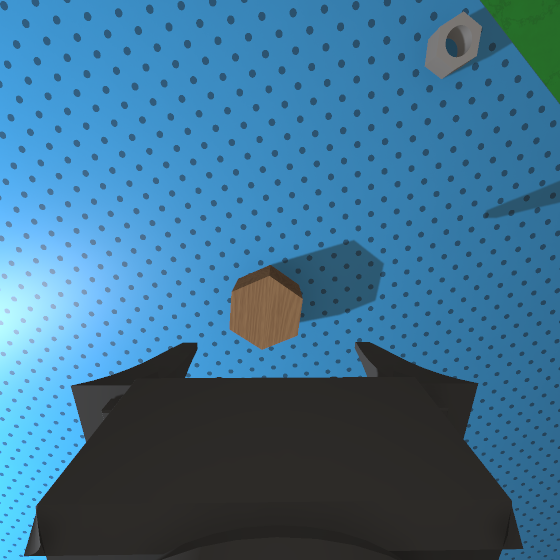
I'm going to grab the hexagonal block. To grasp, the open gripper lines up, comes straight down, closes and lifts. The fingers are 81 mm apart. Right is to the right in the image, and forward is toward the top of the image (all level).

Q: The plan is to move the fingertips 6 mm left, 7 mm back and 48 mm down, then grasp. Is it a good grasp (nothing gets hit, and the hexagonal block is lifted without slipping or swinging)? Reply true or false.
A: false
